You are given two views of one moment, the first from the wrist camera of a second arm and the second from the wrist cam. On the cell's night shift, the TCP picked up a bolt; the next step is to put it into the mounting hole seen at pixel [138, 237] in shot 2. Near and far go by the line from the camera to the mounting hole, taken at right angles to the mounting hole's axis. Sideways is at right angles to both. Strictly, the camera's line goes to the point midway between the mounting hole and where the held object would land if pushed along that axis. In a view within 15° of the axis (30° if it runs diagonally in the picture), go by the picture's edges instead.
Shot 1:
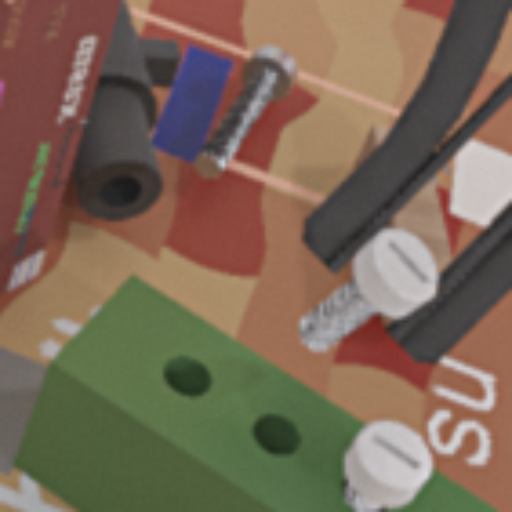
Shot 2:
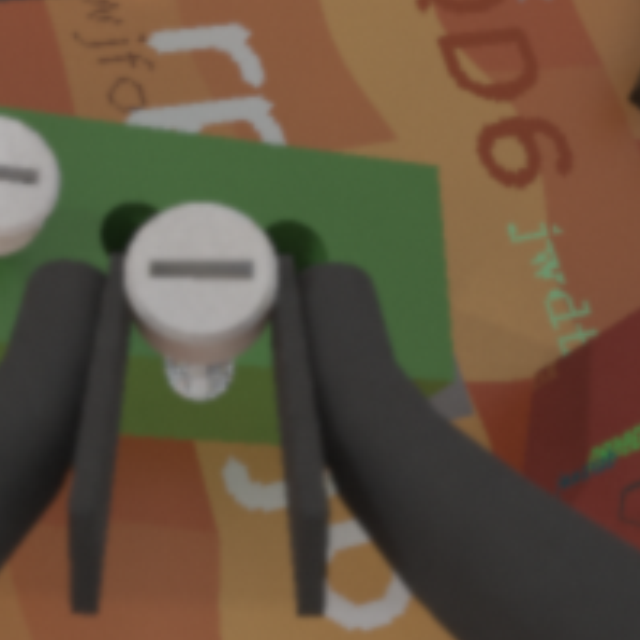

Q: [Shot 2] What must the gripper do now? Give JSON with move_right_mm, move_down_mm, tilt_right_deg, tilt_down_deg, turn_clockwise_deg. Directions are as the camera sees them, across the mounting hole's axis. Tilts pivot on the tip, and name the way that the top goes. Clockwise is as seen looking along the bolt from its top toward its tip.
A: {"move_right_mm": -4.0, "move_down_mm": -14.6, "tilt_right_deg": 18, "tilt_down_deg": 1, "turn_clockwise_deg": 0}

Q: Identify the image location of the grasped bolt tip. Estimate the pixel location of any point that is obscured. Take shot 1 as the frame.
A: (313, 334)

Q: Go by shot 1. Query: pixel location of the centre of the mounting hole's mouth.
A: (276, 435)

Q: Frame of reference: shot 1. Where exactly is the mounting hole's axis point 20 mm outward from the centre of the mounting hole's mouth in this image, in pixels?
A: (327, 348)

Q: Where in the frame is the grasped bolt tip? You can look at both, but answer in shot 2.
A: (200, 368)

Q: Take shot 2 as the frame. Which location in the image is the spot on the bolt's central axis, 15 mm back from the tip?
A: (200, 307)

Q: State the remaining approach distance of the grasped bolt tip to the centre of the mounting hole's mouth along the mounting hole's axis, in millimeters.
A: 6.8 mm

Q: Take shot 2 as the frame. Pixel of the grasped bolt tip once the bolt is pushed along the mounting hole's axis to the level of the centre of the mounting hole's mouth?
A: (176, 390)

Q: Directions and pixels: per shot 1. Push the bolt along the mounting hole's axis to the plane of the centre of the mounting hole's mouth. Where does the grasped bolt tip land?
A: (297, 362)
